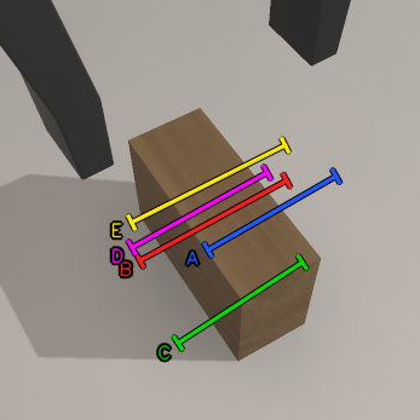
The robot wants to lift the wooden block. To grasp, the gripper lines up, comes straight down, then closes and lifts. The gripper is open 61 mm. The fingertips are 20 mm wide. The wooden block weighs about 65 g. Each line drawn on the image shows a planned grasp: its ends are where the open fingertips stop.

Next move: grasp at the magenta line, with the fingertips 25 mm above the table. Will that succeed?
Yes
